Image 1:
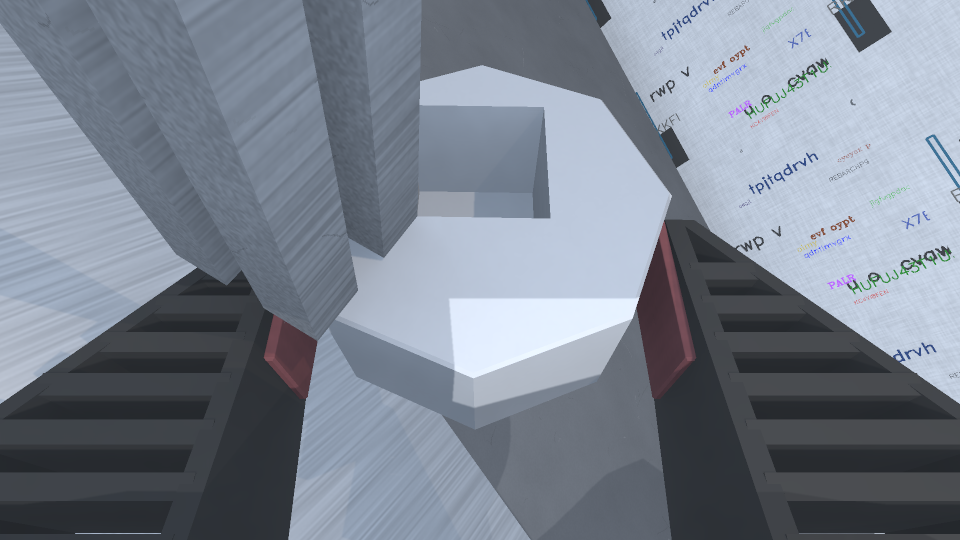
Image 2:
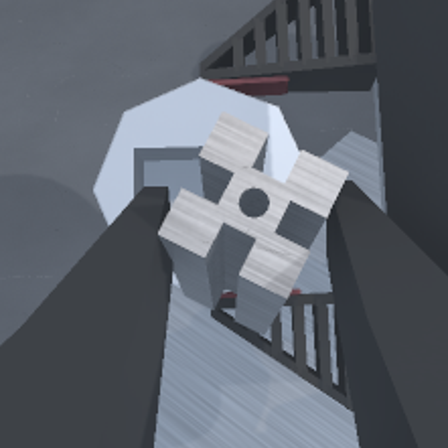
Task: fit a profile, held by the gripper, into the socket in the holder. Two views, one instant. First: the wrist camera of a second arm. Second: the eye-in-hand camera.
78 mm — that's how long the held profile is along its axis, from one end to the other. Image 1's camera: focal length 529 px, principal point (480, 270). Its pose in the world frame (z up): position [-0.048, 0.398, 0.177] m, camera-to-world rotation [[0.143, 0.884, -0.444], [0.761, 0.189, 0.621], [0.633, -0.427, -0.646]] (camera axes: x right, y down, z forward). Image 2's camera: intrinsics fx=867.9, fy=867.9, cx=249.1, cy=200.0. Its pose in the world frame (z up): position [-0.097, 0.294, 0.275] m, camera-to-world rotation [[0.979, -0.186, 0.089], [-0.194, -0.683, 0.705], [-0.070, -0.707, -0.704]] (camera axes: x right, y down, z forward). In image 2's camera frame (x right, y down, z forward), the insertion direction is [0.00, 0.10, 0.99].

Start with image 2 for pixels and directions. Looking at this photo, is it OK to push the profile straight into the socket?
Not yet. Tilt the profile's back end 7 deg down in the image, pivoting on its tip. Twist it 28 deg counterclockwise, as seen from its back end. Move the profile 15.3 mm left and 19.8 mm up in the image. Then push it straight in.
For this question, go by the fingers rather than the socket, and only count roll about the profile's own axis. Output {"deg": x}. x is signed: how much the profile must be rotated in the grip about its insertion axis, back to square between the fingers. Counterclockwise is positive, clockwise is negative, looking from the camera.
{"deg": 28}
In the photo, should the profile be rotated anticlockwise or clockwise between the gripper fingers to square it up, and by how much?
It should be rotated 28° anticlockwise between the fingers.
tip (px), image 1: (302, 234)
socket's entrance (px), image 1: (473, 157)
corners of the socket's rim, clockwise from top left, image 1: (406, 105), (544, 106), (550, 218), (391, 215)
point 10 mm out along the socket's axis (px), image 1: (472, 100)
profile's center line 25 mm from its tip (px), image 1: (247, 66)
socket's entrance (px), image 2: (178, 190)
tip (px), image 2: (243, 276)
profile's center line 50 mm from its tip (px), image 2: (249, 237)
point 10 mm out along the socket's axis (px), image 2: (174, 185)
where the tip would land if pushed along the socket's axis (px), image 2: (244, 276)
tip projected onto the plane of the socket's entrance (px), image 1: (307, 243)
